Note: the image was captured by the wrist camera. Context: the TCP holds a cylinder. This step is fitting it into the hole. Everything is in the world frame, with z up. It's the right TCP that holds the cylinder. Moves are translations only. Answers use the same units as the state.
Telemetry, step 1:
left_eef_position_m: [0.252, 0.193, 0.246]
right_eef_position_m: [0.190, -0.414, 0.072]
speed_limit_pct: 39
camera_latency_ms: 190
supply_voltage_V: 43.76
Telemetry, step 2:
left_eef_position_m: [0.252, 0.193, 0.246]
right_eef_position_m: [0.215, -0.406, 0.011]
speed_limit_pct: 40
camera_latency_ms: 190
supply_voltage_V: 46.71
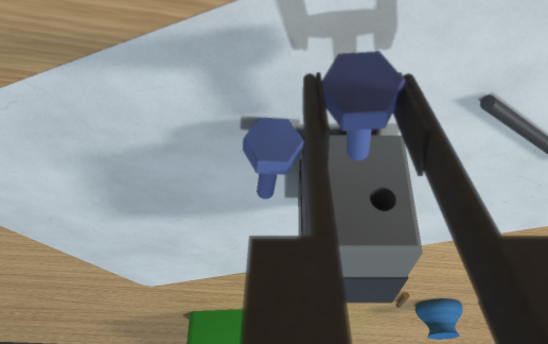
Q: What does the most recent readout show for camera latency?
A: 190 ms

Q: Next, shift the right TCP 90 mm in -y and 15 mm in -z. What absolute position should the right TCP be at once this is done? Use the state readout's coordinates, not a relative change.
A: [0.215, -0.496, -0.004]

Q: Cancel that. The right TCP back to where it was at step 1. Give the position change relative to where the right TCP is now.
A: [-0.025, -0.008, 0.061]
